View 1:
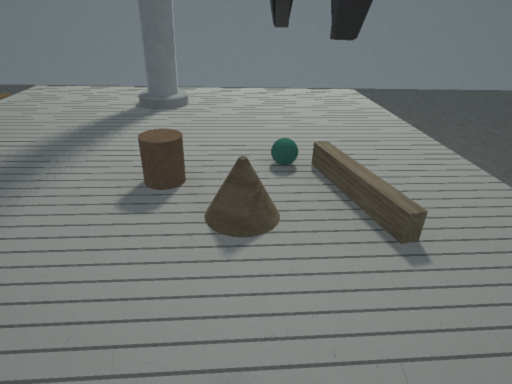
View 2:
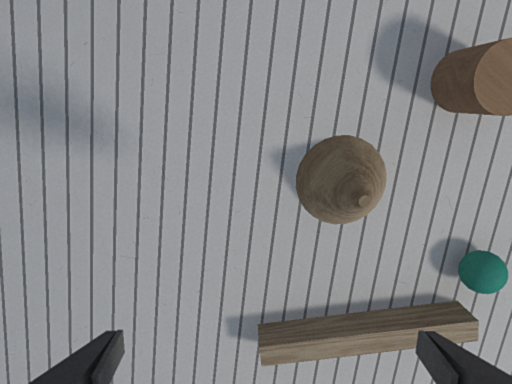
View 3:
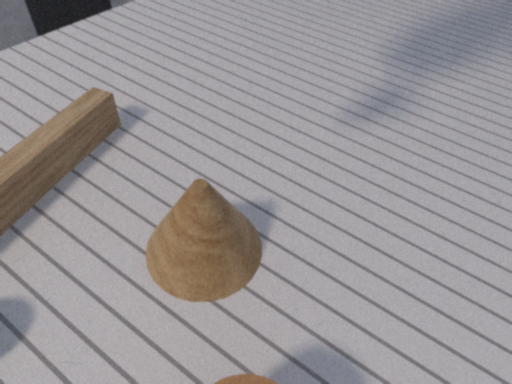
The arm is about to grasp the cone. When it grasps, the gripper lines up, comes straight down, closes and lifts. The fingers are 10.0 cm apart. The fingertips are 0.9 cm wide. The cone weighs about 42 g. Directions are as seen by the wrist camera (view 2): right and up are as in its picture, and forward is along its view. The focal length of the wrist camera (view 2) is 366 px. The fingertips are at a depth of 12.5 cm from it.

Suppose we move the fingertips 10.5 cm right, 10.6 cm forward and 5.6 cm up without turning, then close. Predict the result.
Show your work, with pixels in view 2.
Open fingertips: [352, 183] and [507, 185]
Their height above the table: 3.6 cm
Way in: a finger hits the cone at [360, 197].
Answer: A finger hits the cone on the way in.

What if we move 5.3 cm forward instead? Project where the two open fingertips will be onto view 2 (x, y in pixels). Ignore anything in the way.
[164, 295] and [368, 297]

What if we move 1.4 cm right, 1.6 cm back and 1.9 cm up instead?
[151, 299] and [485, 301]

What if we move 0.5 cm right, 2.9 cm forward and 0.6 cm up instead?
[161, 298] and [398, 300]

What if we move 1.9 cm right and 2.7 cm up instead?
[181, 260] and [471, 262]
